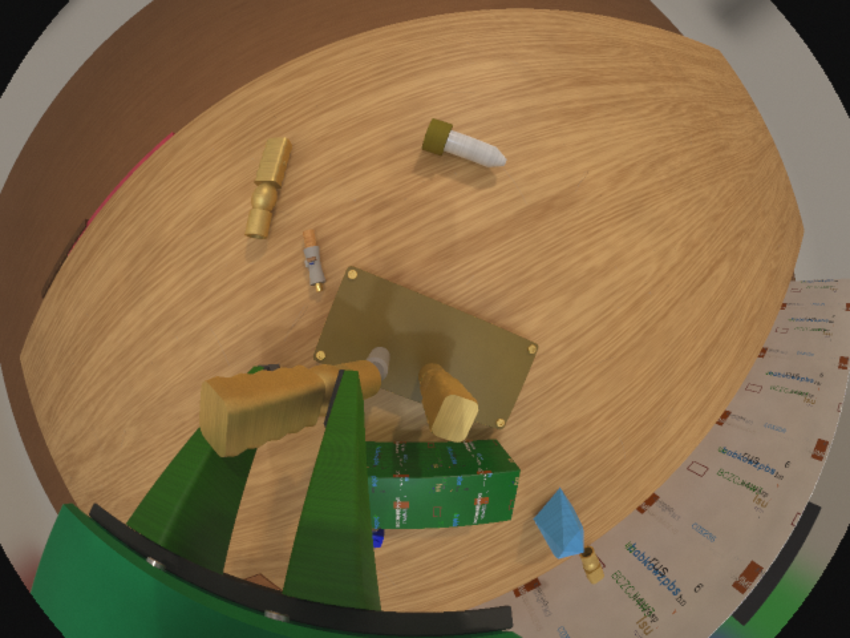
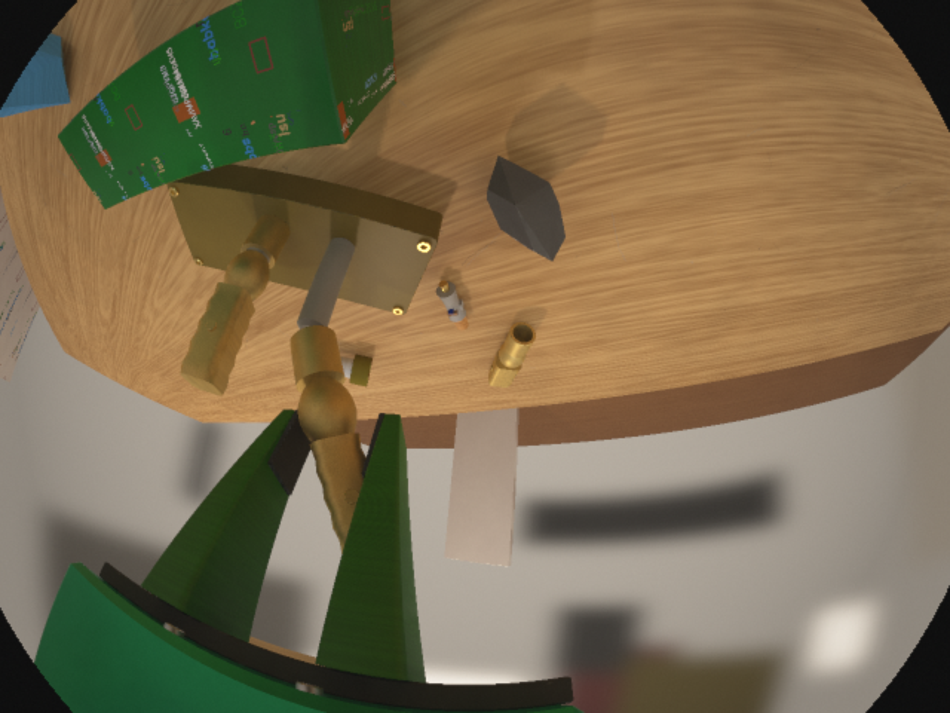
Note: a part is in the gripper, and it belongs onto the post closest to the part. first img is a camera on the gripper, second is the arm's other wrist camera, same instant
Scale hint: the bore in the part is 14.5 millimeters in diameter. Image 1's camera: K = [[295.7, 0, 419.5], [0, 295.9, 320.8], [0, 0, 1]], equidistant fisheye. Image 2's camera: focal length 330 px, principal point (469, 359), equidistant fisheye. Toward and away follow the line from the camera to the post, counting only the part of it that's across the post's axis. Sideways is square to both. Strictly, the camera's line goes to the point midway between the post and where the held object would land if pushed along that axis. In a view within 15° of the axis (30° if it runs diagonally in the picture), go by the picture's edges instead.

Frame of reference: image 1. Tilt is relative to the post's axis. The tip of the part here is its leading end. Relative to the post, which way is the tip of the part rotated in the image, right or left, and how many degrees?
Right, 26 degrees

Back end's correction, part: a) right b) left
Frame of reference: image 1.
a

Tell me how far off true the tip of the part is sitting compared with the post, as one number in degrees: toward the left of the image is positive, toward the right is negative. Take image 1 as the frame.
-26°

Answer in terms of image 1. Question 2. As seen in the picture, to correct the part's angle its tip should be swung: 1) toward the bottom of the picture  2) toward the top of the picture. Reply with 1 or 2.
2

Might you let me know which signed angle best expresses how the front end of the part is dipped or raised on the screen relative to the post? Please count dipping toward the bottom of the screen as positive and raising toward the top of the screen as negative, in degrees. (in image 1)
+2°

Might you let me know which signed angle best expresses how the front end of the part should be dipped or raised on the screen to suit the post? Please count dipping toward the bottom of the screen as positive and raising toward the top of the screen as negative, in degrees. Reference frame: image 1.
-2°

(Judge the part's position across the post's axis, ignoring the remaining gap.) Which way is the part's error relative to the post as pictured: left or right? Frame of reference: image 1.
Left

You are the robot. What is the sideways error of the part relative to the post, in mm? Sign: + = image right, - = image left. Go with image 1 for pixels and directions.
-4.6 mm

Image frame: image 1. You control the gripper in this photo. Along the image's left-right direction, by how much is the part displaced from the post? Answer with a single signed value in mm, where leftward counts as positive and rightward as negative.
+4.6 mm

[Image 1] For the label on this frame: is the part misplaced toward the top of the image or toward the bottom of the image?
Bottom

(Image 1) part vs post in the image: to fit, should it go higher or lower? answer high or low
high
